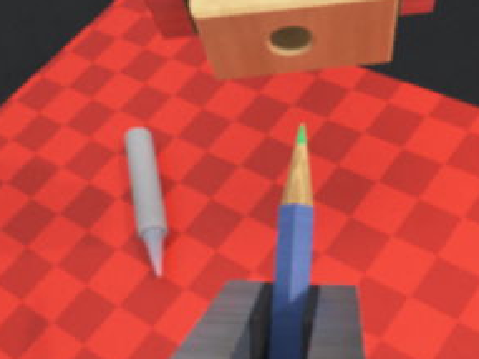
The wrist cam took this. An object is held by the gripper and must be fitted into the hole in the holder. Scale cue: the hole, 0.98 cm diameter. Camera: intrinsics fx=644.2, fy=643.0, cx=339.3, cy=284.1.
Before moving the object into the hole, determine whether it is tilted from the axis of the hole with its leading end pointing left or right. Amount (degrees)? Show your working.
Leading end at (302, 125)
50 mm back along its center line: (289, 344)
If it were straight, that would be at (326, 342)
The difference has a component of 37.6 px left
At about 4.73 px/mm, that's 37.6 / 4.73 = 7.9 mm
Its back end leans asin(7.9 / 50) = 9° that way, so its leading end points right
Answer: right, 9°

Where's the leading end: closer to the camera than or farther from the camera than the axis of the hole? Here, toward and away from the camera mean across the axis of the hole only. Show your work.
Leading end at (302, 125), hole at (291, 41)
Gap along the axis ≈ 19.4 mm
Pushed straight in, it lands at (293, 48)
Its miss has a component of 7.7 px farther from the camera
Scale that way ≈ 2.46 px/mm
Offset = 7.7 / 2.46 = 3.1 mm
Answer: farther

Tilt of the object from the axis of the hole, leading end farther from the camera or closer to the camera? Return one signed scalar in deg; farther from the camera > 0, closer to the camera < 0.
0
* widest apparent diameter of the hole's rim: 43 px
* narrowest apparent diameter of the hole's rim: 24 px
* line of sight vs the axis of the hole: 58°
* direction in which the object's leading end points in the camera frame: [0.04, -0.98, 0.20]
